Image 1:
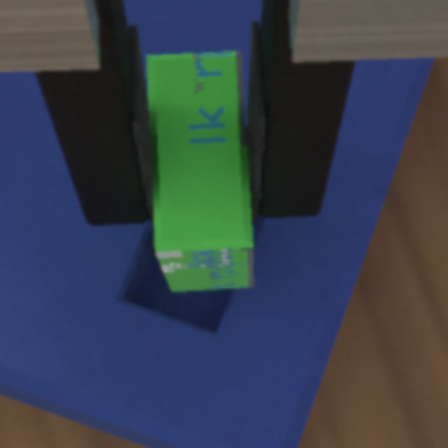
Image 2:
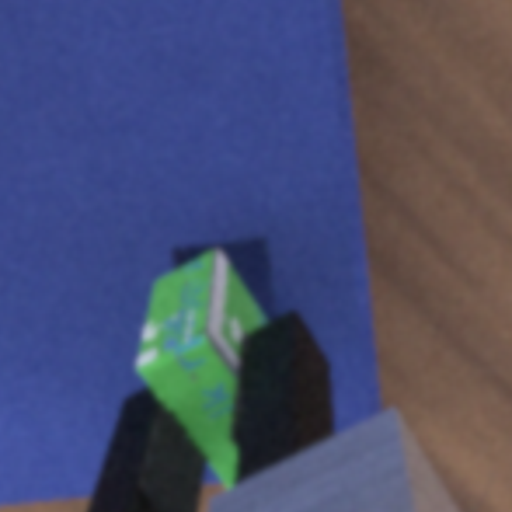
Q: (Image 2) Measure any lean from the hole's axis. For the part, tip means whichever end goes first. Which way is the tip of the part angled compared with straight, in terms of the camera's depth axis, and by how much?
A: Toward the camera, 8°
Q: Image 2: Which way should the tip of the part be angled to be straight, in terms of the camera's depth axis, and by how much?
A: Away from the camera, 8°
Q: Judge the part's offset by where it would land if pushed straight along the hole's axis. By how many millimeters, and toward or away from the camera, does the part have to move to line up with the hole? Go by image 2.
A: 2 mm away from the camera.
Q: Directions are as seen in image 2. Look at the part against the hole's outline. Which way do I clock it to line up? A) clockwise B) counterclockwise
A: A
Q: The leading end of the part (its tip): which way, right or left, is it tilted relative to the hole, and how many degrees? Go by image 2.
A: Left, 3°
